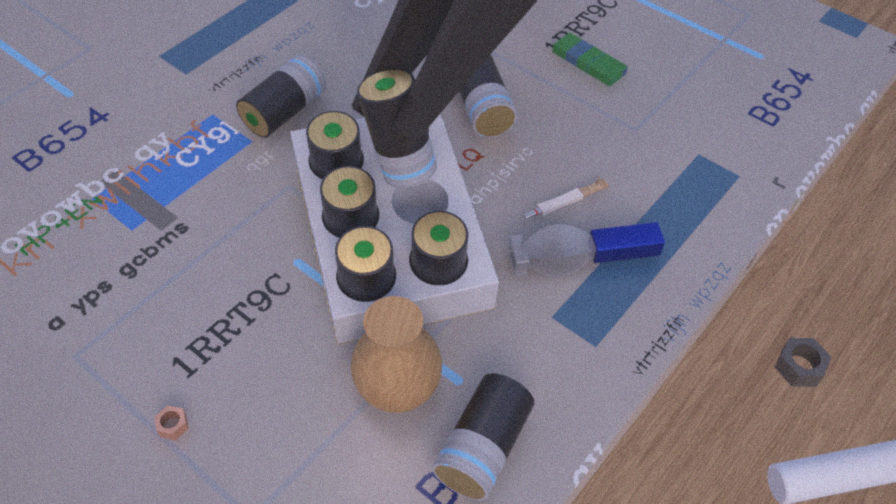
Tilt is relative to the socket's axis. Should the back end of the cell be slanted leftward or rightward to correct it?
It should be slanted rightward.
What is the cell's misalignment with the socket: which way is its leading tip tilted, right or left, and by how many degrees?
Right, 13.0 degrees
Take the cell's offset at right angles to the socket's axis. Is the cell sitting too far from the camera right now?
Yes
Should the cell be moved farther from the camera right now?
No
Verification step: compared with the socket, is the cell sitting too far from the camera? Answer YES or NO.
YES
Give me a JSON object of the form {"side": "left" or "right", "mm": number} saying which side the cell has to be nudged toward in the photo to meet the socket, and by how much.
{"side": "right", "mm": 6.3}
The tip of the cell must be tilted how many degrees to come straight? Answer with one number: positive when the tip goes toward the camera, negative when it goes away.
-15.6°
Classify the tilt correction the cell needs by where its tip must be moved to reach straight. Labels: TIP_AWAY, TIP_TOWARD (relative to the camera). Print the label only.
TIP_AWAY
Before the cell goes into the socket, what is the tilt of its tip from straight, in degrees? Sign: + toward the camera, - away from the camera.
+15.6°
